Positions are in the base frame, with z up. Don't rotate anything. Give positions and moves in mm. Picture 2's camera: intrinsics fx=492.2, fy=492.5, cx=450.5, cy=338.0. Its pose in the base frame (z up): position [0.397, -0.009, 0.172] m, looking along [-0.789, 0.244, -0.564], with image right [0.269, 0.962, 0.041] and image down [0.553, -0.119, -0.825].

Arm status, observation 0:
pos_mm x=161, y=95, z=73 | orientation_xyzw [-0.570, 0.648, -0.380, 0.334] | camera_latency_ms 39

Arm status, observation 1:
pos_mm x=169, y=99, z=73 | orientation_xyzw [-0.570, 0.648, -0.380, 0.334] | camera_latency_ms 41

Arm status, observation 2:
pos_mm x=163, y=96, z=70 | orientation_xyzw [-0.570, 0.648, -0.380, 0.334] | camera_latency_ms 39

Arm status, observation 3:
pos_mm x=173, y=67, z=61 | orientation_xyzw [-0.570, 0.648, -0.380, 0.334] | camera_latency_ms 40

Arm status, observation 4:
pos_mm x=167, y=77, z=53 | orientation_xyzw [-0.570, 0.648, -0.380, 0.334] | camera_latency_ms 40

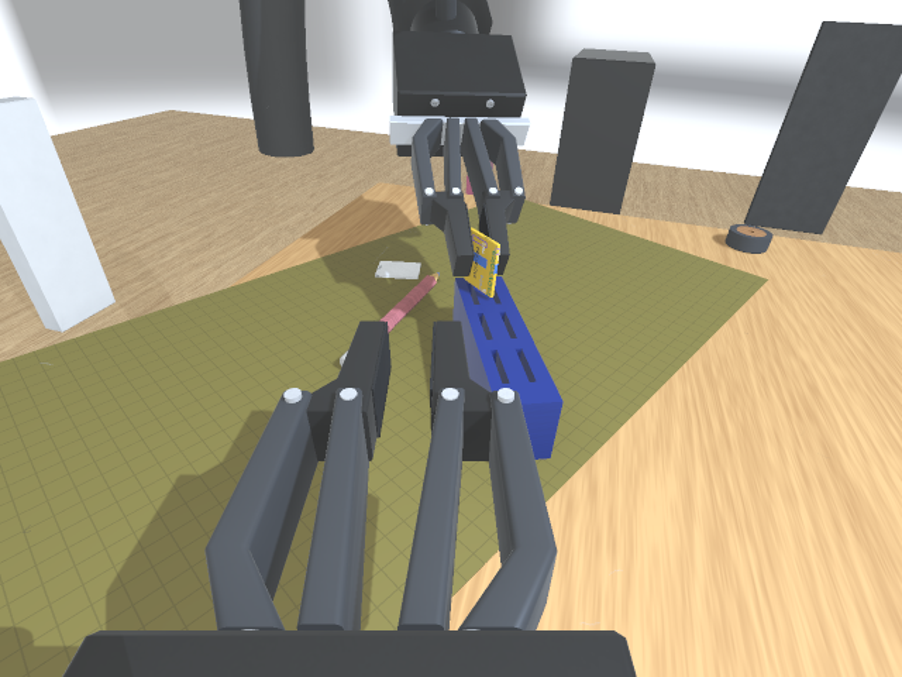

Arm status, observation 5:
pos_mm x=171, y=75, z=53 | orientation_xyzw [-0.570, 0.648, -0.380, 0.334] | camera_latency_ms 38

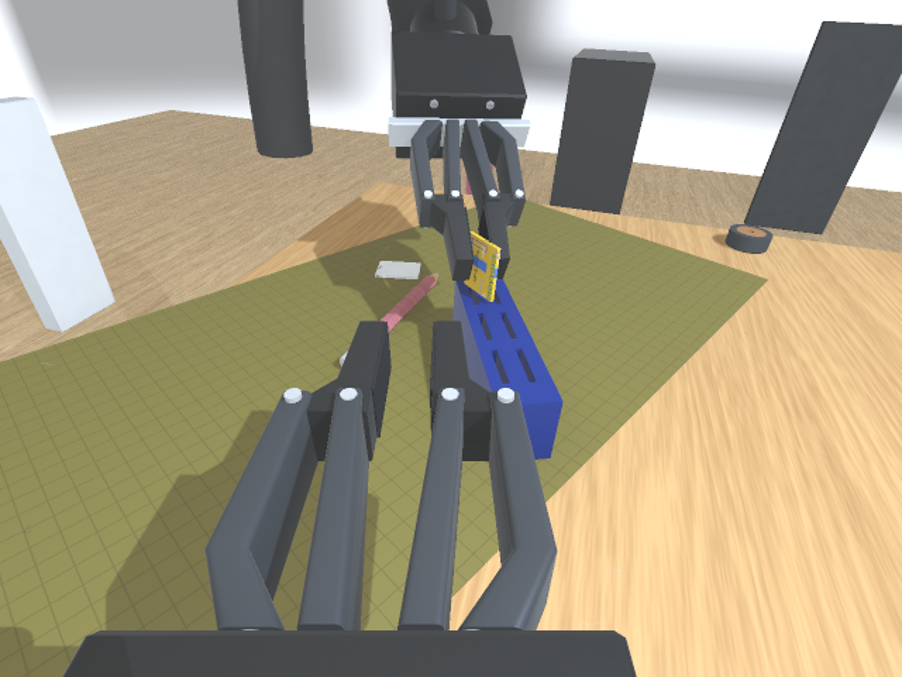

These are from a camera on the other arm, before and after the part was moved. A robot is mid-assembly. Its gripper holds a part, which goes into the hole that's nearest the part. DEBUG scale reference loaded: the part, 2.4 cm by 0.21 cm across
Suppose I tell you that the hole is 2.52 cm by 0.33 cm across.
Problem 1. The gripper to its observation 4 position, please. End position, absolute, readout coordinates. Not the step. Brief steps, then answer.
Now at x=171, y=75, z=53
Move by x=-4, y=2, z=0
x: 171 - 4 = 167
y: 75 + 2 = 77
z: 53 + 0 = 53
Answer: x=167, y=77, z=53
